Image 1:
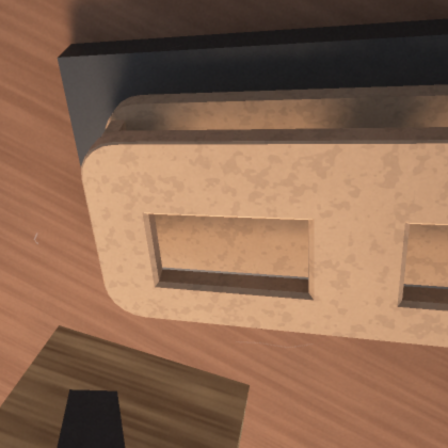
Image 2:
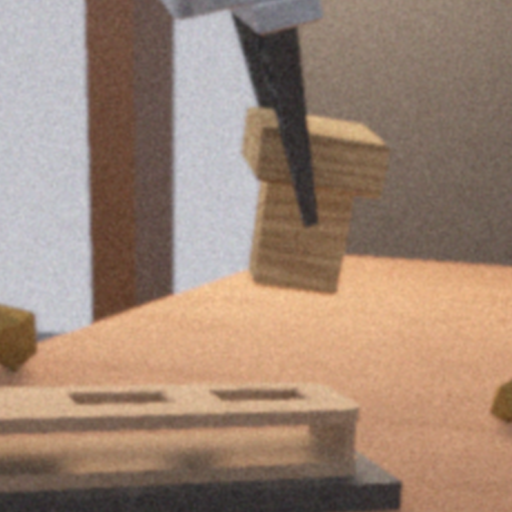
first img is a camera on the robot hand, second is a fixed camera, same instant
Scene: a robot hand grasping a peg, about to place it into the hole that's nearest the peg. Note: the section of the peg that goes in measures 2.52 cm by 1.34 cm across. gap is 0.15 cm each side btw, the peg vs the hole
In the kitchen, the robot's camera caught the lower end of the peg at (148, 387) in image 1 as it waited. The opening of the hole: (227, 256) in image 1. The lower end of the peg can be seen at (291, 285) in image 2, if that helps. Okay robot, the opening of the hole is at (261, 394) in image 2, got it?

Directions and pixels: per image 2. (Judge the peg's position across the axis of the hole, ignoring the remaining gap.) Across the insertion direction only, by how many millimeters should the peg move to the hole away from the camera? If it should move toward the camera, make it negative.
+2.9 mm

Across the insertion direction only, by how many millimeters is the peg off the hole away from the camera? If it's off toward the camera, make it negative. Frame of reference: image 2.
-2.9 mm

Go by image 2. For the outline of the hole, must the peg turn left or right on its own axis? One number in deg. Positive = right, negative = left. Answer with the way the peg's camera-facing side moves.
9

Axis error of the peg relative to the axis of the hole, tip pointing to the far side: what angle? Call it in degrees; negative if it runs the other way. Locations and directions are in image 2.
8

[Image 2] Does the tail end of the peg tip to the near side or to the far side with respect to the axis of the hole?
Near side

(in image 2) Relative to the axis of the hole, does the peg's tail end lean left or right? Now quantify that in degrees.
Right, 7 deg

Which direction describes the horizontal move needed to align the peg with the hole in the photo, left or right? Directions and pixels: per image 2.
Left

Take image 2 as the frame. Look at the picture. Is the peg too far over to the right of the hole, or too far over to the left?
right

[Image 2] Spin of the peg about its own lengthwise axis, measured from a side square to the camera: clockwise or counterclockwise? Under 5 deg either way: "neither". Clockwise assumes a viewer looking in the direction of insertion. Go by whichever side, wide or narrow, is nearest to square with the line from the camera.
Counterclockwise

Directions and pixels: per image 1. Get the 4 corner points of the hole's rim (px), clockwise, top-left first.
(147, 216), (309, 223), (309, 296), (158, 284)

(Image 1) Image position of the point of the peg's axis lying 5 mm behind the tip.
(135, 416)

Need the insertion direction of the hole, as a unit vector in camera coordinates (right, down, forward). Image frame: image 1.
[0.28, -0.47, 0.84]

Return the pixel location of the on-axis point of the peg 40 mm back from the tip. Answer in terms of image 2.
(313, 144)

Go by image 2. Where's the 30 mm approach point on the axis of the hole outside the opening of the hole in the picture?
(264, 294)

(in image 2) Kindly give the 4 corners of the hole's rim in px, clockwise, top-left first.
(210, 390), (296, 388), (313, 398), (224, 401)

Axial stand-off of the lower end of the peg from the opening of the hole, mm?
33.3 mm

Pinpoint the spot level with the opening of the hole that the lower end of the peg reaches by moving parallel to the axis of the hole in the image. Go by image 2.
(287, 397)

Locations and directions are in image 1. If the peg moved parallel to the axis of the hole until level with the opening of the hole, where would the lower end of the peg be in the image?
(188, 231)

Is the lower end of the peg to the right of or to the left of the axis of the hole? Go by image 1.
Left

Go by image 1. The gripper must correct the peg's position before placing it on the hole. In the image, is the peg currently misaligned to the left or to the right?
To the left

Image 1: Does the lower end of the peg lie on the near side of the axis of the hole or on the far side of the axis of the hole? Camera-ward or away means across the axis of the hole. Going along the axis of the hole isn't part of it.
Near side

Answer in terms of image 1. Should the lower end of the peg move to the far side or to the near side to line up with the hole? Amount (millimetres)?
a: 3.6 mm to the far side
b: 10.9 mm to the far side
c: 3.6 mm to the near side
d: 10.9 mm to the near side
a
